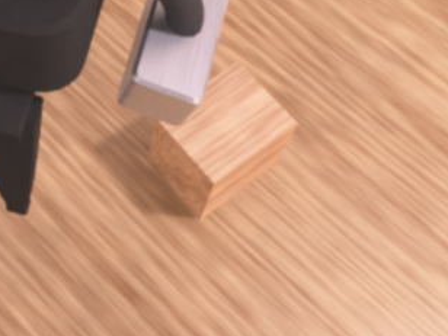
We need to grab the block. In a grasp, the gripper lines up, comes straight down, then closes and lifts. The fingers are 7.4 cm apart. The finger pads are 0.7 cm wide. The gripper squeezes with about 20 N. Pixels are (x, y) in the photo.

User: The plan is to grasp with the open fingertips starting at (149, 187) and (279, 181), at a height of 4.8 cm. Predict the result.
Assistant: It slips out as the fingers close.
